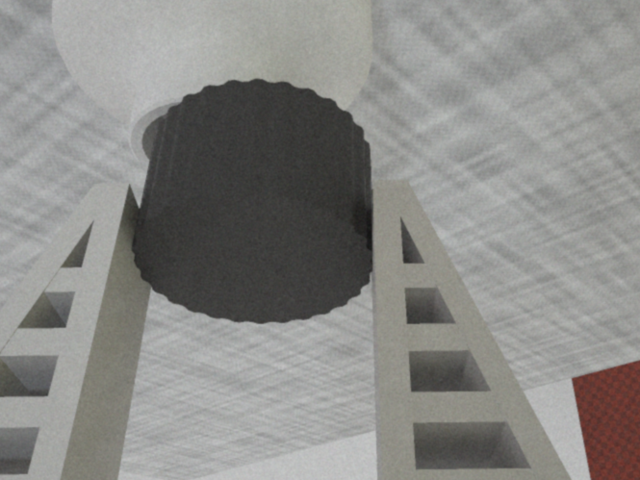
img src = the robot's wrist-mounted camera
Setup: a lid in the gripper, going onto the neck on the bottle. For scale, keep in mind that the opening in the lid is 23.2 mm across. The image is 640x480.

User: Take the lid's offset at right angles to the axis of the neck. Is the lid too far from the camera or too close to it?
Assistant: Too close to the camera, by 5.9 mm.

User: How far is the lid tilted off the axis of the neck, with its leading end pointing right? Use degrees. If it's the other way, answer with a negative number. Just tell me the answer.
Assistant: 1

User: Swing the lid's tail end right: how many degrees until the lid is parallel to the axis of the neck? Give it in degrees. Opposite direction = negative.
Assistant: 1

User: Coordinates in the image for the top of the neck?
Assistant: [206, 149]

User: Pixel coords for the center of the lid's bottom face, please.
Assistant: [263, 158]

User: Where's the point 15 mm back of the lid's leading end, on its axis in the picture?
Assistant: [255, 251]

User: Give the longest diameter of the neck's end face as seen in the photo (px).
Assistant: 149 px

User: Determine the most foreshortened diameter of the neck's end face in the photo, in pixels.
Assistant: 88 px

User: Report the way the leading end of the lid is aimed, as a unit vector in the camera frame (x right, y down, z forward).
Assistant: [-0.01, -0.79, 0.61]

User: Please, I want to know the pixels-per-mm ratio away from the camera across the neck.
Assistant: 4.3

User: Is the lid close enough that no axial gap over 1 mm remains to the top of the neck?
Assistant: No

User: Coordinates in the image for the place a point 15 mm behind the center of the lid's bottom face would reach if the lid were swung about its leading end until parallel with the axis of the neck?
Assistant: [258, 256]

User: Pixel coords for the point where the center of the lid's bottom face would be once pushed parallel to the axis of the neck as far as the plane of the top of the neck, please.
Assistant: [265, 129]

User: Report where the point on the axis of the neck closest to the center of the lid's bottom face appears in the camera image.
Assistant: [203, 178]
